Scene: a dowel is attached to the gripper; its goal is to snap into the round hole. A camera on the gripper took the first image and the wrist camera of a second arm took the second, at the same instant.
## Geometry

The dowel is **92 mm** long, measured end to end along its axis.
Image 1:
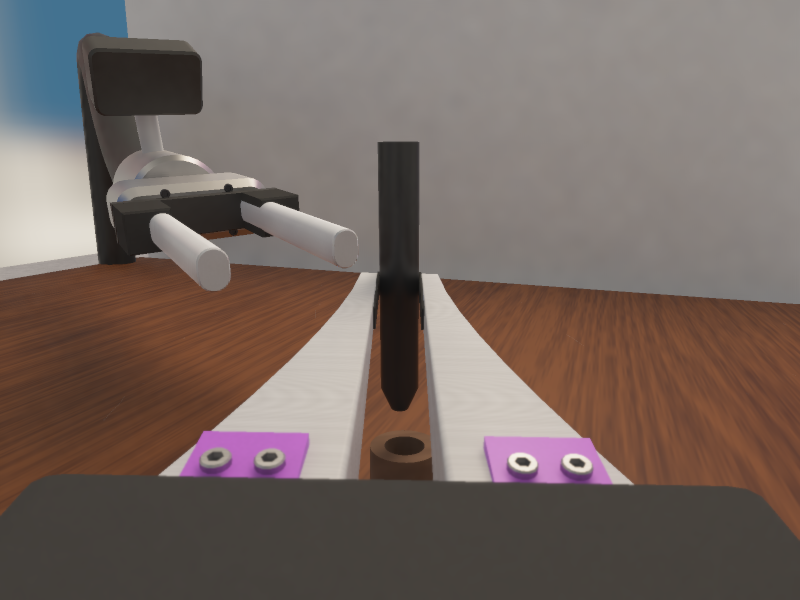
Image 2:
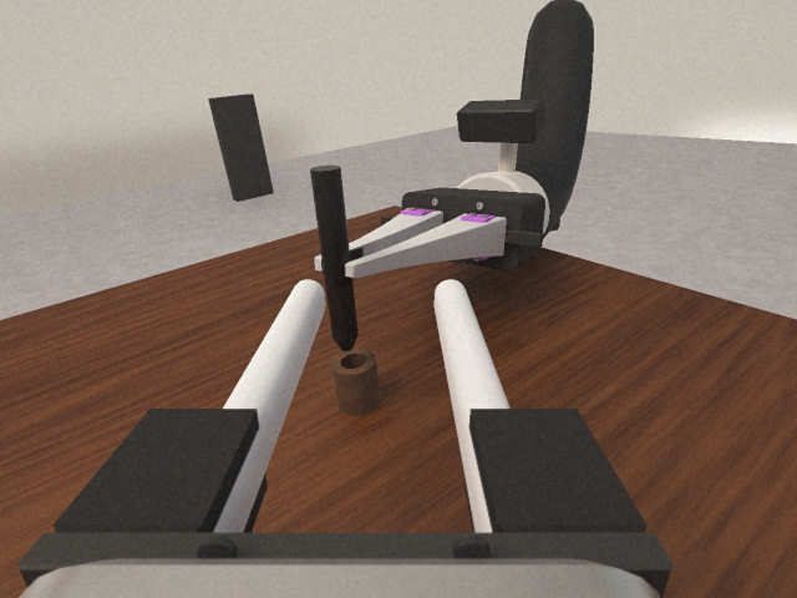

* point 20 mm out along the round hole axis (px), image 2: (348, 329)
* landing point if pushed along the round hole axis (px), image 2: (349, 367)
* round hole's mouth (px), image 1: (404, 445)
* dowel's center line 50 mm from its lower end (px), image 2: (336, 258)
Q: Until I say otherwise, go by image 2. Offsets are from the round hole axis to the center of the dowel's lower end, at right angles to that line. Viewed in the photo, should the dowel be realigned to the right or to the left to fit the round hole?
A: Right
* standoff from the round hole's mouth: 12.2 mm
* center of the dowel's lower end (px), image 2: (346, 348)
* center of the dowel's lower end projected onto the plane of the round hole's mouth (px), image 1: (399, 438)
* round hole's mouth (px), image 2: (353, 361)
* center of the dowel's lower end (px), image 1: (399, 407)
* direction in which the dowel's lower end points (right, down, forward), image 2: [0.05, 0.90, 0.44]
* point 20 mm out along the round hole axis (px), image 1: (405, 393)
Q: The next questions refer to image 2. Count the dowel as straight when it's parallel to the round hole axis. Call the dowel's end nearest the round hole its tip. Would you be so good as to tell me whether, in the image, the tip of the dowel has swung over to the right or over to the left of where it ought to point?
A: It has swung 2° over to the left.
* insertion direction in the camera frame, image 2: [0.08, 0.89, 0.45]
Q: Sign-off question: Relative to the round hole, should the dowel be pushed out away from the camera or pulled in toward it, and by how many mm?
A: Out away from the camera, 5.3 mm
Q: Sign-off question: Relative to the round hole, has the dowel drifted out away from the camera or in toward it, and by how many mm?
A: In toward the camera, 5.3 mm
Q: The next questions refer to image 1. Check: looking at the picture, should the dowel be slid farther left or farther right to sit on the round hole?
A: Farther right
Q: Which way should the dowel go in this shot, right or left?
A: It should go right.
